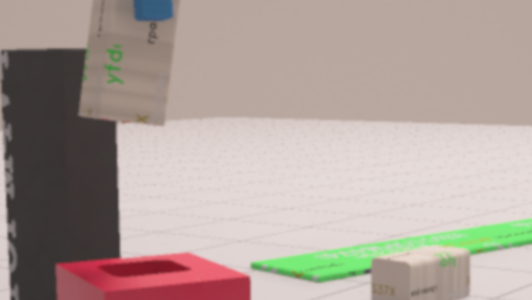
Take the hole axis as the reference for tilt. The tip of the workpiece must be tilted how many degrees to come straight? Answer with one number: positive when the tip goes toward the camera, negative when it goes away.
-3°

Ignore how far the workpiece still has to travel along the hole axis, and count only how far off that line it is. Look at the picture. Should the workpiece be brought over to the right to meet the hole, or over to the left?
right

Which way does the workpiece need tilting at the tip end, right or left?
Right
